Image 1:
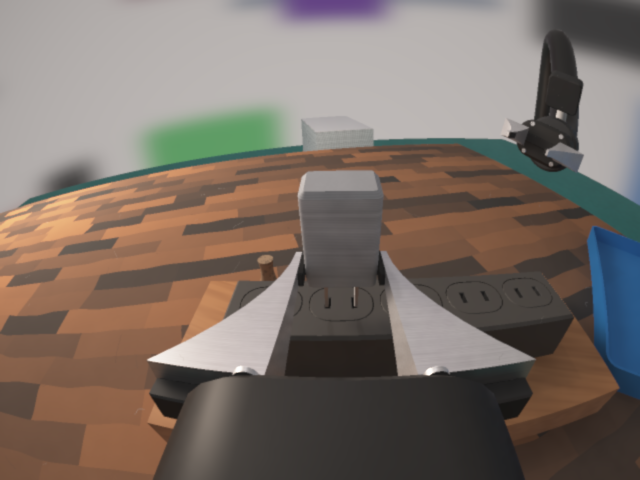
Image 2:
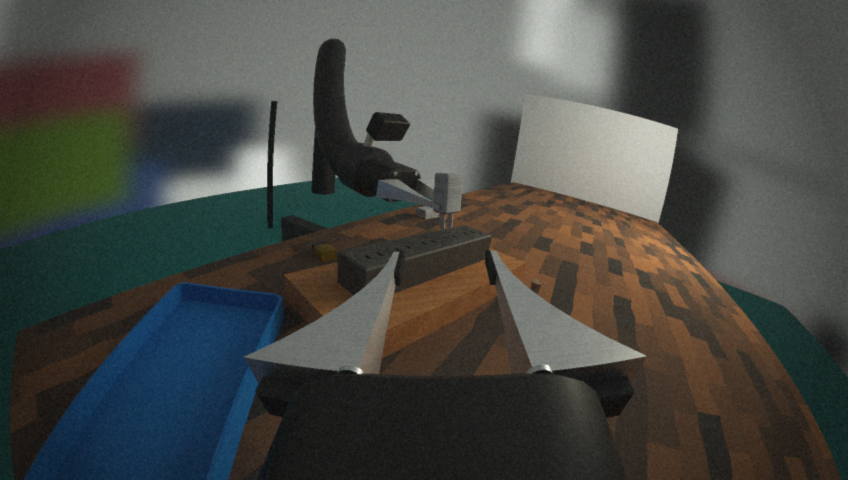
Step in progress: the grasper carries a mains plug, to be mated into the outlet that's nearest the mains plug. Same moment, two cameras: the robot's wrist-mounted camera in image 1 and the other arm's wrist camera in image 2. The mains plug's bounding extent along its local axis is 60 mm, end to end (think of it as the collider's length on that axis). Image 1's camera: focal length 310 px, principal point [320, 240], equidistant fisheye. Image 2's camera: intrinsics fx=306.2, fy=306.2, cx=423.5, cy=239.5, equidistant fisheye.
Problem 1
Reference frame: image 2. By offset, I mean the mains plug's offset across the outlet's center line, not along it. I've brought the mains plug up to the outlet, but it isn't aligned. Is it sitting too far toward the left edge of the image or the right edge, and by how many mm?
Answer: The left edge, 6 mm
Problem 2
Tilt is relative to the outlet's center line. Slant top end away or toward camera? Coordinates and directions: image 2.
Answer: toward
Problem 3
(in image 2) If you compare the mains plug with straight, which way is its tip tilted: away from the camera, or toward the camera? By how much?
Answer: Toward the camera, 4.1 degrees
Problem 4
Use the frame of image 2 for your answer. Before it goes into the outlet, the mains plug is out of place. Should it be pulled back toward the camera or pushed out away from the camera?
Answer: Pulled back
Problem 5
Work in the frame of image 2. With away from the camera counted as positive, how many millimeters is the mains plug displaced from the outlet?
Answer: 5 mm
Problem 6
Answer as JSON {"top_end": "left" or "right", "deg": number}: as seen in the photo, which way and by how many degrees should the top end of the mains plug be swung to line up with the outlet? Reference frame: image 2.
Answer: {"top_end": "right", "deg": 5.4}
